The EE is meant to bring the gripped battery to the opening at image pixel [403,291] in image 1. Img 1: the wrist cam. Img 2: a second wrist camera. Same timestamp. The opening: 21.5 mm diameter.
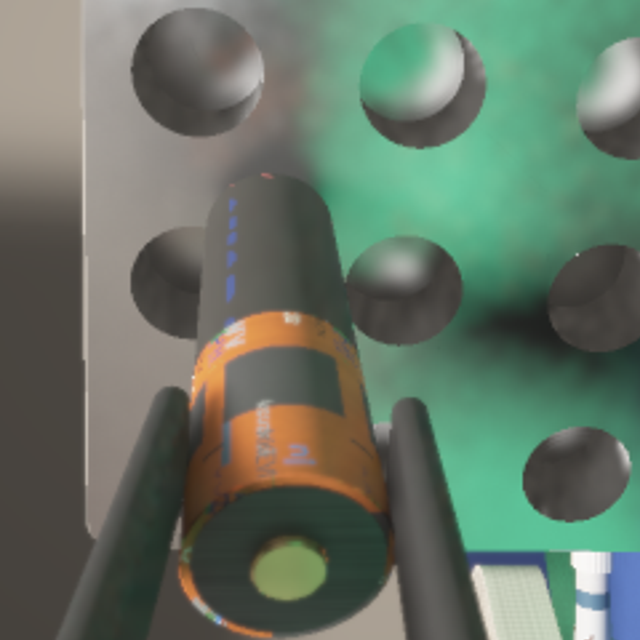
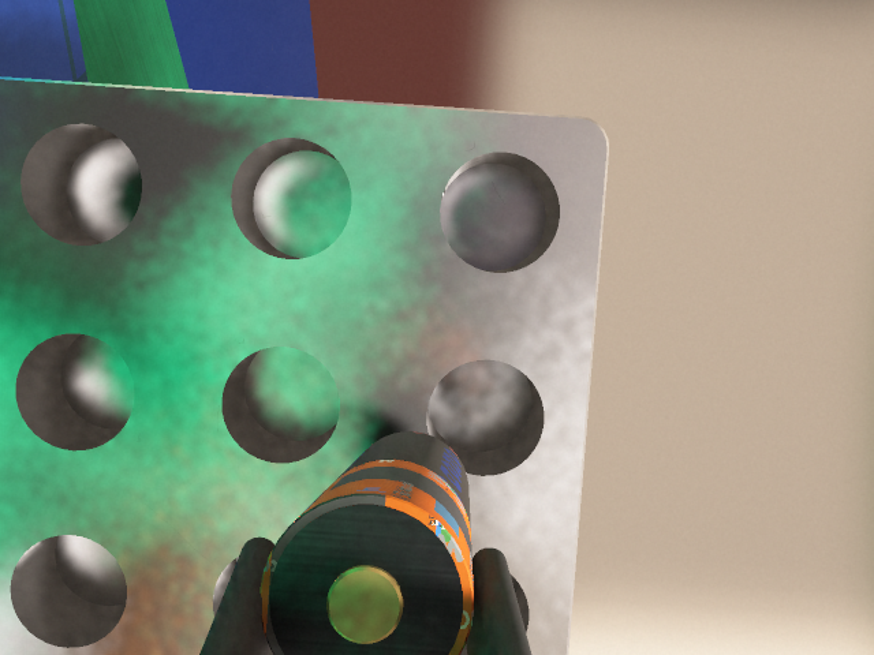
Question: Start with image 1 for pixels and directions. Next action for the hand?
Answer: Swing the gripped battery's tail end 7° nearer to the camera, pivoting on its tip. Move the gripped battery 21.1 mm to the right and 17.5 mm further from the camera. Then slide it straight in.
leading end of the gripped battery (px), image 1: x=269, y=230
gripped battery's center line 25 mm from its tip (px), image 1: x=274, y=311
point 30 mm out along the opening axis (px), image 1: x=429, y=376
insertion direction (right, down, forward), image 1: [-0.08, -0.29, 0.96]
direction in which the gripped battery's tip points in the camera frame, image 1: [-0.11, -0.39, 0.91]
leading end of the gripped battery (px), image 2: x=409, y=490
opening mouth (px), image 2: x=280, y=405
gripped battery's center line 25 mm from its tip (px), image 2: x=399, y=516
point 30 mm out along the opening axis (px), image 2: x=246, y=440
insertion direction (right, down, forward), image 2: [-0.01, -0.08, 1.00]
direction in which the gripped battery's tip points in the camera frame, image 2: [0.03, 0.03, 1.00]
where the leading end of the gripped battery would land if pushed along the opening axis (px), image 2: x=410, y=482
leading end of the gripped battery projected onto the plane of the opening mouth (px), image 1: x=270, y=218
